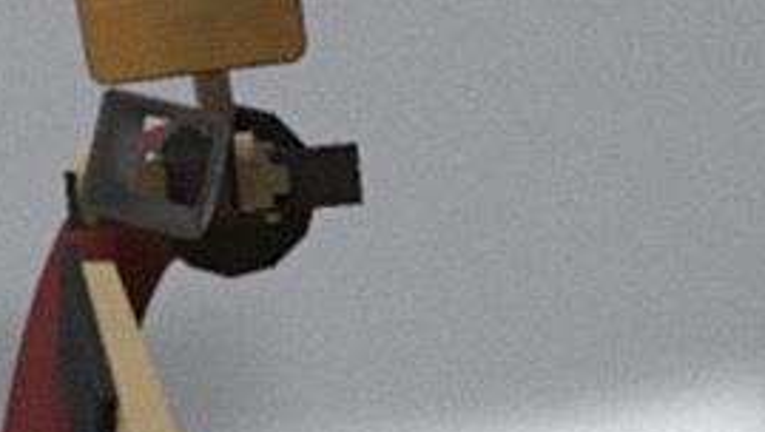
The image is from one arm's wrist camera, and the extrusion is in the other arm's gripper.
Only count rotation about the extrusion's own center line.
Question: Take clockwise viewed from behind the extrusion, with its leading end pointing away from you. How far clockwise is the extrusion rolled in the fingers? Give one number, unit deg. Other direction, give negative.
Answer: -20
